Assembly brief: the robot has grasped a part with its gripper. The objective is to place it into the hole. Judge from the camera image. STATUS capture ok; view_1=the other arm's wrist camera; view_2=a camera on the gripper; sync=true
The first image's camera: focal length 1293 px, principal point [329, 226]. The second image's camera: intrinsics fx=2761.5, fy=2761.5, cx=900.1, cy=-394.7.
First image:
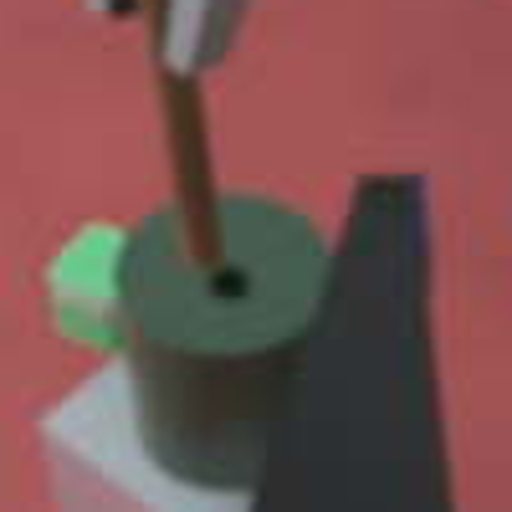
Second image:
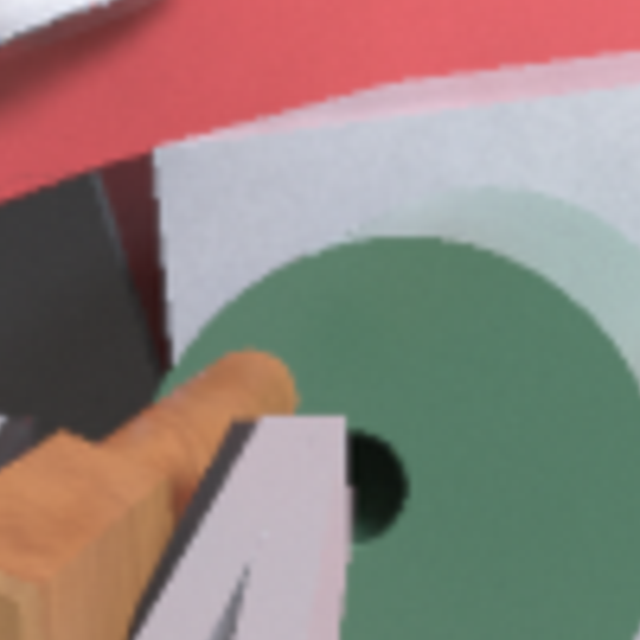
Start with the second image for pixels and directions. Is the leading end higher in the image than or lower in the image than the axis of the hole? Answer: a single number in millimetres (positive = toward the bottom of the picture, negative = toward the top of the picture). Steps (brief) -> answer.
Leading end at [246, 400], hole at [350, 489]
Gap along the axis ≈ 12.7 mm
Pushed straight in, it lands at [297, 365]
Its miss has a component of 123.7 px toward the top of the picture
Scale that way ≈ 17.44 px/mm
Offset = 123.7 / 17.44 = 7.1 mm
=> -7.1

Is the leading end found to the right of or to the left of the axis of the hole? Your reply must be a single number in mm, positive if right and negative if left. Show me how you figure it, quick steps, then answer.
Leading end at [246, 400], hole at [350, 489]
Gap along the axis ≈ 12.7 mm
Pushed straight in, it lands at [297, 365]
Its miss has a component of 56.4 px left
Scale that way ≈ 16.95 px/mm
Offset = 56.4 / 16.95 = 3.3 mm
=> -3.3

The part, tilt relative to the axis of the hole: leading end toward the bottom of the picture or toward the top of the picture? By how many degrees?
2 degrees down

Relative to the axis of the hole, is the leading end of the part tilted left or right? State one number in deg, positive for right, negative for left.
-4
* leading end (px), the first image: [204, 258]
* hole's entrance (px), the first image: [231, 282]
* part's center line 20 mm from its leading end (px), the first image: [186, 139]
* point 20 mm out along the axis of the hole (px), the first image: [227, 179]
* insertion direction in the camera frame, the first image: [-0.03, 0.70, 0.71]
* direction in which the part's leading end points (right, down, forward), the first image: [0.04, 0.73, 0.69]
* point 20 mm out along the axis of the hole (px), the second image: [273, 565]
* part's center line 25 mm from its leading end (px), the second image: [160, 474]
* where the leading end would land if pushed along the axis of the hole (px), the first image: [208, 321]

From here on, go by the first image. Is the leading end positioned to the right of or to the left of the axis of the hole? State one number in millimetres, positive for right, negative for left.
-3.4

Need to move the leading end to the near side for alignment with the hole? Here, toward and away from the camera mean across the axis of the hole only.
no
